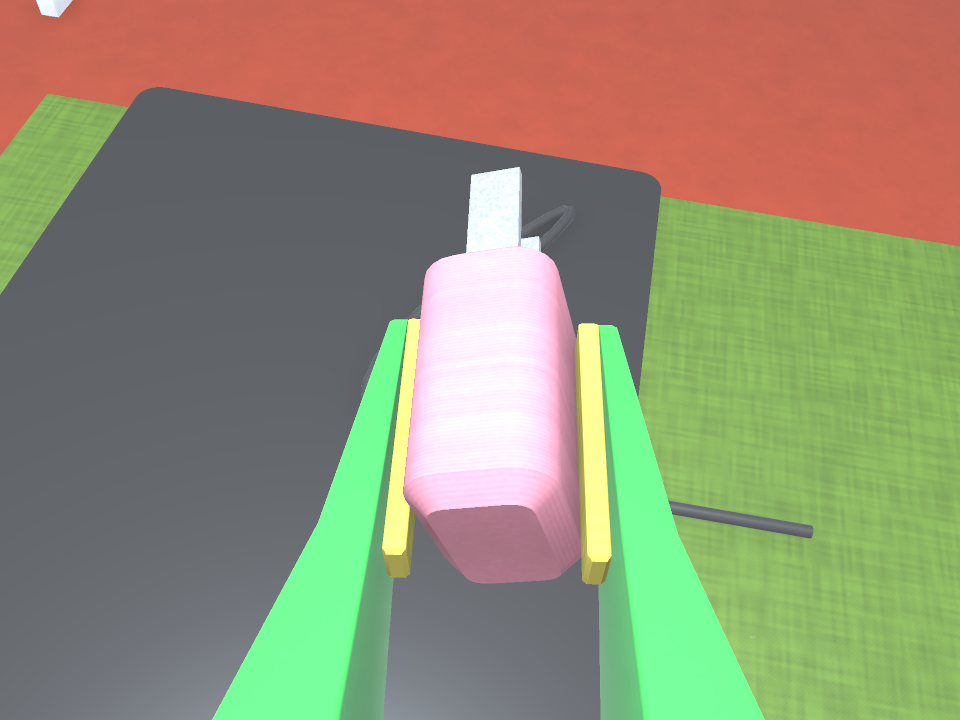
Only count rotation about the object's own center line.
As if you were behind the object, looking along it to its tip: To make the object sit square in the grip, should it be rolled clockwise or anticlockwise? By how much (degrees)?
14° clockwise
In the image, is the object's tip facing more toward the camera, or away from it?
away
